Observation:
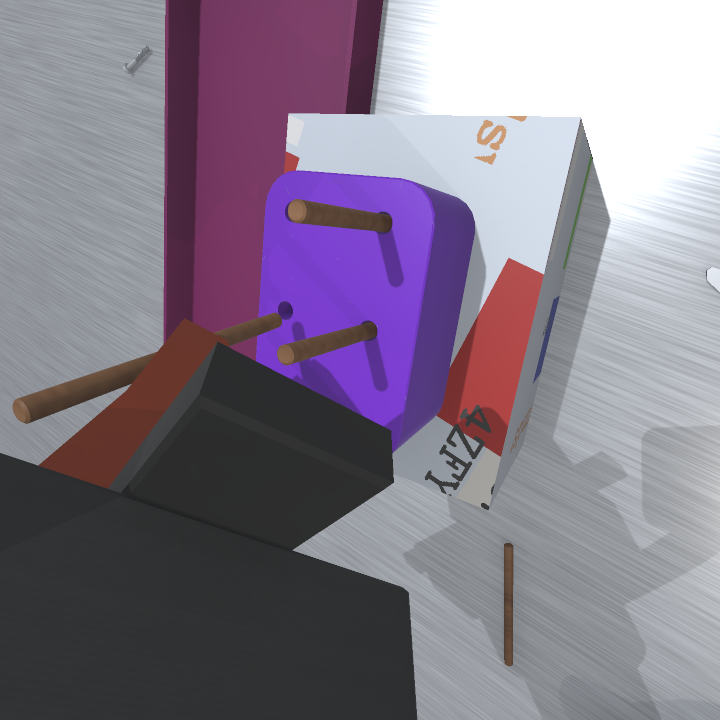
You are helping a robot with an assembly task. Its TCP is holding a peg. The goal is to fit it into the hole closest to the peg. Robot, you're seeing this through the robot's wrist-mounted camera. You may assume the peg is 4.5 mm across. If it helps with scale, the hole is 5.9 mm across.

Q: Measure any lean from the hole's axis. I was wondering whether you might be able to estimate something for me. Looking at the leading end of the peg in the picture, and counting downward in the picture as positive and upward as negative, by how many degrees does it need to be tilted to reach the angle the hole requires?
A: +6°

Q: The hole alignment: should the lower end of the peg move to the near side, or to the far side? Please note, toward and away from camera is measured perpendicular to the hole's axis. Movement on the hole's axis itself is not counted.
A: far side

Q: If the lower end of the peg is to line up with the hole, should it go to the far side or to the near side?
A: far side
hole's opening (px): (285, 310)
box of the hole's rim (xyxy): [277, 301, 293, 320]
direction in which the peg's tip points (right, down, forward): [0.46, -0.30, 0.83]
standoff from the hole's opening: 8.7 mm
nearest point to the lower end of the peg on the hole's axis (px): (266, 313)
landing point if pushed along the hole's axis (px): (294, 316)
